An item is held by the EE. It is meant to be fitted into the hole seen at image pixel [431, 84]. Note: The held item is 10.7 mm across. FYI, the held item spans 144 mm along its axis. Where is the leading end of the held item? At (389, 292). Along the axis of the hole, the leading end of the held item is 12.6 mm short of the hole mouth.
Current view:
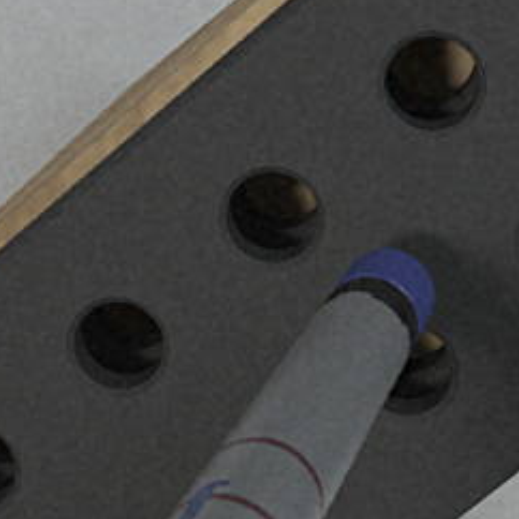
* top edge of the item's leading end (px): (389, 255)
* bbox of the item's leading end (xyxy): [351, 255, 426, 329]
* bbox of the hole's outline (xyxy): [383, 37, 479, 131]
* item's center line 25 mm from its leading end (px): (352, 351)
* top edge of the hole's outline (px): (432, 37)
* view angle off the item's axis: 17°
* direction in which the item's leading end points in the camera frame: [0.24, -0.22, 0.95]
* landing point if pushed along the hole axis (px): (391, 266)
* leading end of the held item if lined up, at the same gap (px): (431, 102)
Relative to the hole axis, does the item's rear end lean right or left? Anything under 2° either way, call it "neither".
left
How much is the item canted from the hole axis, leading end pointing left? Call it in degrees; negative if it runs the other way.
-8
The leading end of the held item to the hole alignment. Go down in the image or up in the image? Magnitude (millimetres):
22.1 mm up
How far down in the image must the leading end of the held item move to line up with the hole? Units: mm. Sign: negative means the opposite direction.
-22.1
